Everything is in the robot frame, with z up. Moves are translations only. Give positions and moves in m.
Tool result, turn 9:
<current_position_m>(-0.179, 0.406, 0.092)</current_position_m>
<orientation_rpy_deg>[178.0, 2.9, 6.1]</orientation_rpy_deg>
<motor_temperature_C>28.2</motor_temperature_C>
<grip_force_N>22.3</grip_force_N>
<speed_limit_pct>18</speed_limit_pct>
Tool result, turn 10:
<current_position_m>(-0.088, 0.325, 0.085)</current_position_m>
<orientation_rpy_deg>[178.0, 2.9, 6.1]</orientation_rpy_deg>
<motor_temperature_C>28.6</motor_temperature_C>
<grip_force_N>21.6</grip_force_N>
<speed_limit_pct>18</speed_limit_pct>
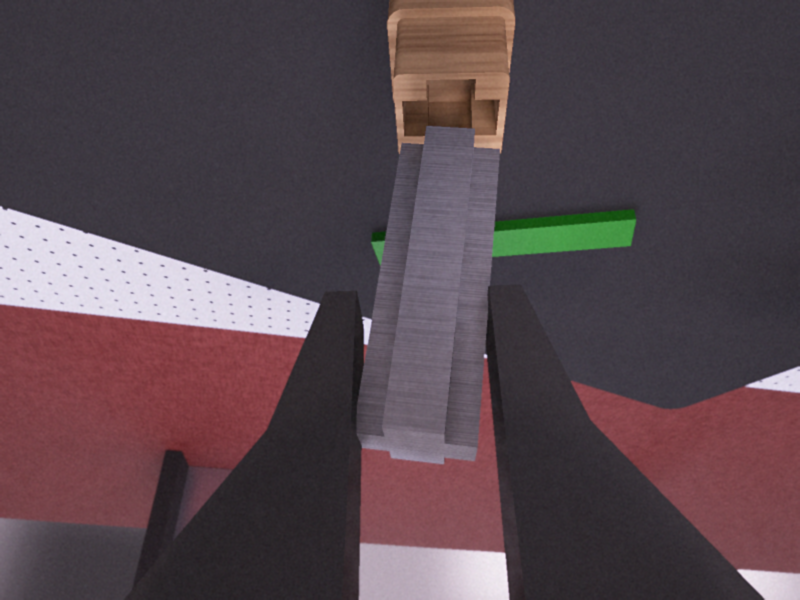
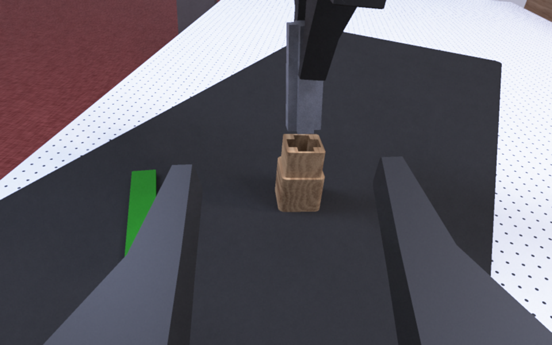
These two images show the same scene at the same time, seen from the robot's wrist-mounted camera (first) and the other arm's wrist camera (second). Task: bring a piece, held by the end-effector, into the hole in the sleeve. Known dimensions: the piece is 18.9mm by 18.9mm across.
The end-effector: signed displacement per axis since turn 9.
(0.091, -0.081, -0.007)
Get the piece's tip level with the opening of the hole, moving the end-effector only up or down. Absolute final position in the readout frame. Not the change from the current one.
(-0.088, 0.325, 0.075)
